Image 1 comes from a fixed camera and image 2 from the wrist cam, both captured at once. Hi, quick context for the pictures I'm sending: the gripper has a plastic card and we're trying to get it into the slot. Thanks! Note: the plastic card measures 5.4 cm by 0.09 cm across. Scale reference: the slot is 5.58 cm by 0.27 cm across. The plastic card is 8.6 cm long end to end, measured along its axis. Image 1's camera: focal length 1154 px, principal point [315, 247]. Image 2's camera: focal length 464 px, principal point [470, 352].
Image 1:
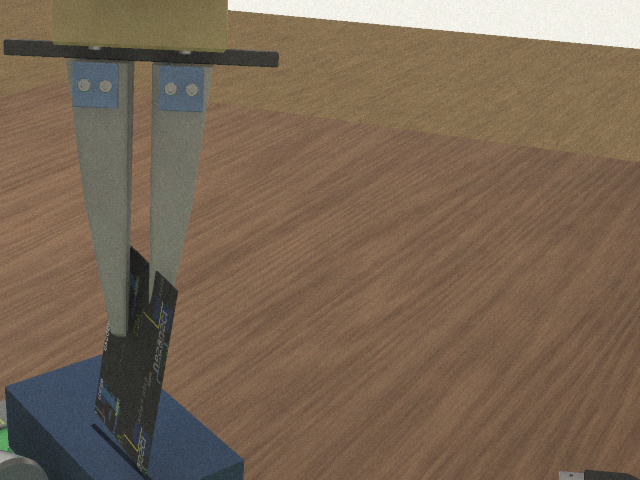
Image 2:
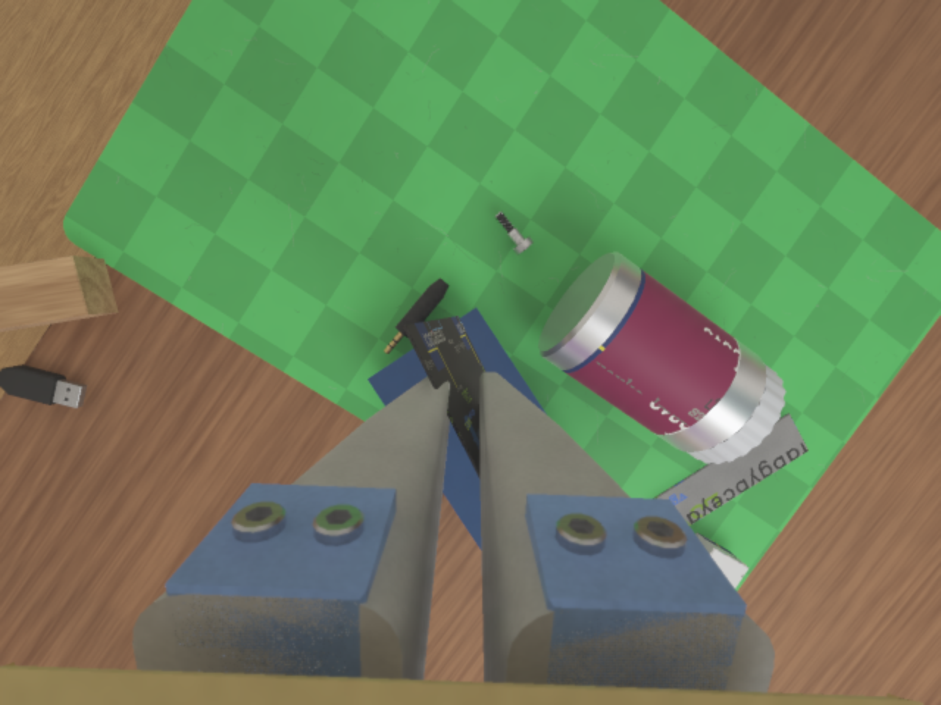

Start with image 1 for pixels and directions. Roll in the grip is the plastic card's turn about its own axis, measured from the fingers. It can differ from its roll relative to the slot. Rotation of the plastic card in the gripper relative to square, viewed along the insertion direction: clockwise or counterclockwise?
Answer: Counterclockwise
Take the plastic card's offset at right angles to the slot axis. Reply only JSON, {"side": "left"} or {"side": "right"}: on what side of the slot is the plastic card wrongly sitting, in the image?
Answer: {"side": "left"}
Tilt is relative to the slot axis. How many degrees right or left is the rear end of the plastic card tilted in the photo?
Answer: 8° right.
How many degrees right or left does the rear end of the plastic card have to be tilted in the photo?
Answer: 8° left.
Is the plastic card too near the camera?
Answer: Yes
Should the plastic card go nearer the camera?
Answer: No
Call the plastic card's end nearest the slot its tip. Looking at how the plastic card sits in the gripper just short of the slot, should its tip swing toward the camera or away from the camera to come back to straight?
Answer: Its tip should swing 5° away from the camera.
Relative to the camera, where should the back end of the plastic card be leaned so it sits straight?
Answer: Toward the camera
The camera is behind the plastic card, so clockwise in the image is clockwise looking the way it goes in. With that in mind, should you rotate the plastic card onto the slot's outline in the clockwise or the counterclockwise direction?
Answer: Rotate it in the counterclockwise direction.
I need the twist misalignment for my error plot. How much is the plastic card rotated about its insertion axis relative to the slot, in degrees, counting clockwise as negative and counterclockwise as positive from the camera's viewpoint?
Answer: -7°
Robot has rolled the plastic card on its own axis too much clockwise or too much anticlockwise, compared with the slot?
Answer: clockwise
